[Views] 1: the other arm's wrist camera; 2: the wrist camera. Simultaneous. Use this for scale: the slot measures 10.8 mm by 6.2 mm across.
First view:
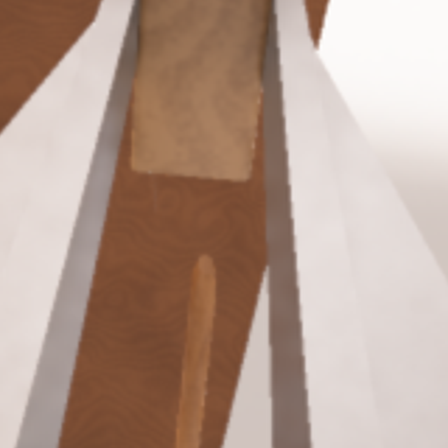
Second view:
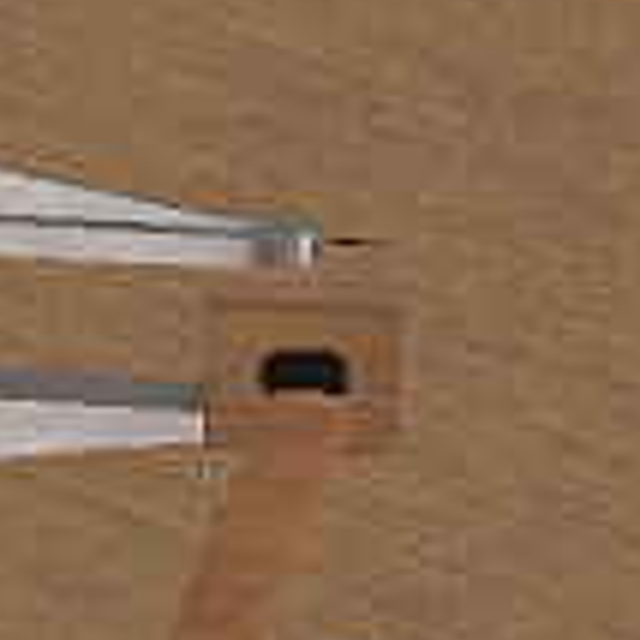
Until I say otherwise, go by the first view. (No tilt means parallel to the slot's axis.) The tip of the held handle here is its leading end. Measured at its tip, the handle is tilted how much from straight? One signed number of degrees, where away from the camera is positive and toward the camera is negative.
+8°

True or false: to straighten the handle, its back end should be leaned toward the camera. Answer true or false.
false

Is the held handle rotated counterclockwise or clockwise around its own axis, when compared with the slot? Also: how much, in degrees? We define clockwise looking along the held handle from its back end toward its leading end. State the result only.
clockwise, 5 degrees

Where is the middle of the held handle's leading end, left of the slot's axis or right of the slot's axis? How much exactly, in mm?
right, 4.1 mm

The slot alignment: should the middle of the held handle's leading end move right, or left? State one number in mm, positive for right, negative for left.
-4.1

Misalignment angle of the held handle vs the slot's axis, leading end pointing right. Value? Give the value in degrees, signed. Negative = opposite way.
0
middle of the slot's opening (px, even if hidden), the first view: (194, 129)
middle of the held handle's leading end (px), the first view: (206, 264)
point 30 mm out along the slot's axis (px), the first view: (182, 263)
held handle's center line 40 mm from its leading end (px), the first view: (187, 438)
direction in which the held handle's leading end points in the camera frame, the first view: [0.09, -0.91, -0.40]
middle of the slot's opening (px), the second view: (304, 376)
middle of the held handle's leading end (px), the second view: (315, 403)
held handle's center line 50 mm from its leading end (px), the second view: (255, 541)
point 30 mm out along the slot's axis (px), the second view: (314, 442)
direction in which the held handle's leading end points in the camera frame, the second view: [0.17, -0.32, 0.93]
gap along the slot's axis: 29.8 mm
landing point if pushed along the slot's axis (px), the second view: (305, 342)
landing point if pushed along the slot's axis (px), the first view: (219, 131)
